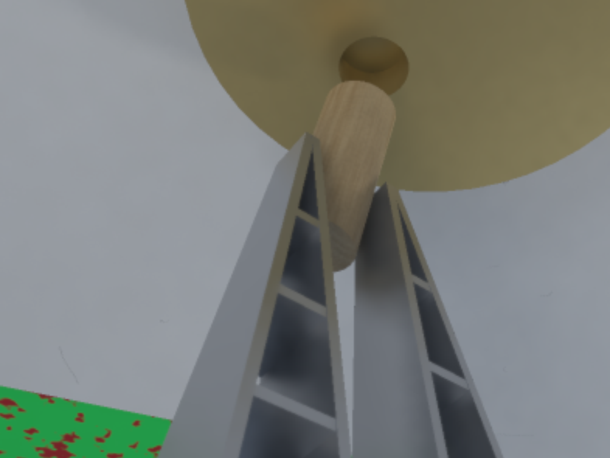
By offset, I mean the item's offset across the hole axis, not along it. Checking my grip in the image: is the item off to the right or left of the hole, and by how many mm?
Left, 3.5 mm

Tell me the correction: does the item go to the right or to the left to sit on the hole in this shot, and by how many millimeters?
To the right, 3.5 millimeters

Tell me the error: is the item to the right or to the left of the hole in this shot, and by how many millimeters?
To the left, 3.5 millimeters

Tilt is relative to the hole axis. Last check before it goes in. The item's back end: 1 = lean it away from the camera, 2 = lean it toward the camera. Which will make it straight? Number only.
2

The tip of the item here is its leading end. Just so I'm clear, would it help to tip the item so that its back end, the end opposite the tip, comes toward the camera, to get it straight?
Yes

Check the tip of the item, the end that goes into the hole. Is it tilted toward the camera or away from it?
Toward the camera

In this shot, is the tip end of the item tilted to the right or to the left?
It's tilted to the right.

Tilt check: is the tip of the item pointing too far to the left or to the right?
right

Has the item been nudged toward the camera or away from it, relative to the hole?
Away from it

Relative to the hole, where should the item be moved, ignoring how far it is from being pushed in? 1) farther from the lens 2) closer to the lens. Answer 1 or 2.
2
